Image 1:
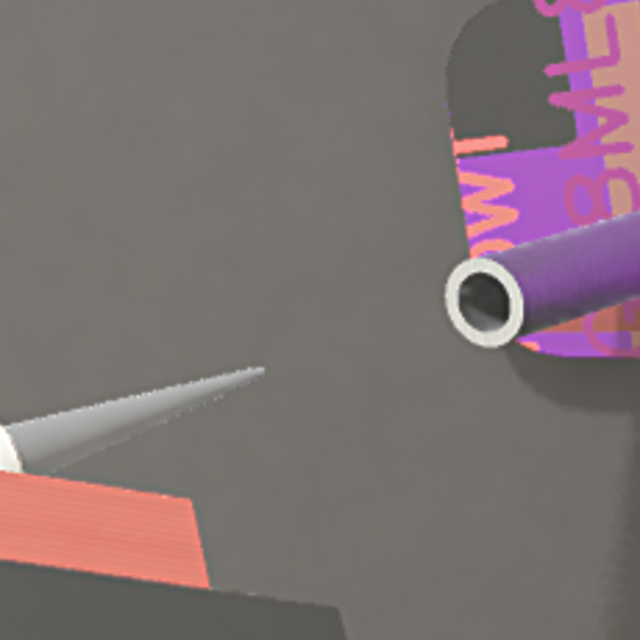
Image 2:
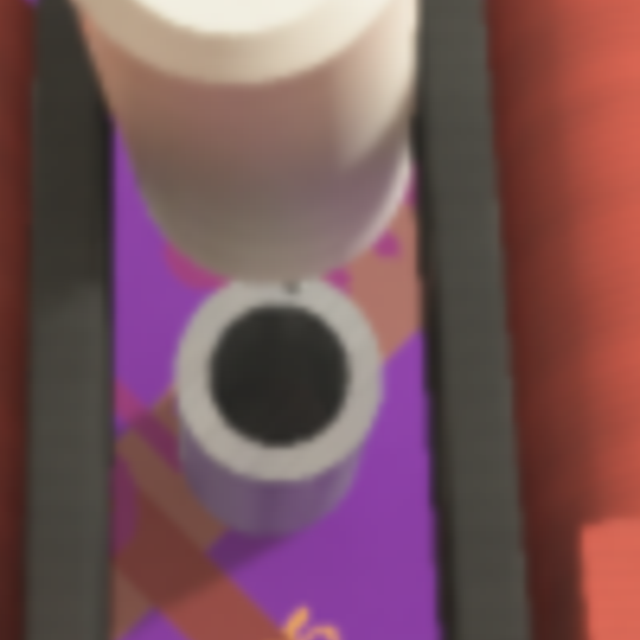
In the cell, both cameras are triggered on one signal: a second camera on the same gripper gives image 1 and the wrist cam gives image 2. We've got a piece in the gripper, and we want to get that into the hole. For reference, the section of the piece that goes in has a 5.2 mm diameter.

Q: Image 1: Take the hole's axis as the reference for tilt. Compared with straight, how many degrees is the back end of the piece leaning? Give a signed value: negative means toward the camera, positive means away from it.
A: +2°
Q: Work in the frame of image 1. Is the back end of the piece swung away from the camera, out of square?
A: Yes
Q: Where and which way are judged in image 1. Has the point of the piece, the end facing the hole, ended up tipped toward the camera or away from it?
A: Toward the camera
